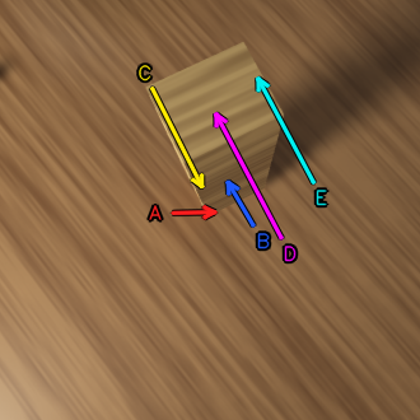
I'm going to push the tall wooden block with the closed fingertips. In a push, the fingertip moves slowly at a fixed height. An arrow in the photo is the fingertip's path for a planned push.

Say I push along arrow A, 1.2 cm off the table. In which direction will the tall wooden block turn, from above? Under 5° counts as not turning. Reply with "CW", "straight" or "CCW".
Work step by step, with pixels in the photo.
The push goes from [173, 212] to [214, 212].
In the photo, it goes mostly right.
The center of mass is at [221, 151]. Projected to the push's height, it's at [224, 174].
The push's line passes below the center of mass.
Pushing right, below the center of mass, turns it counterclockwise.
Answer: CCW
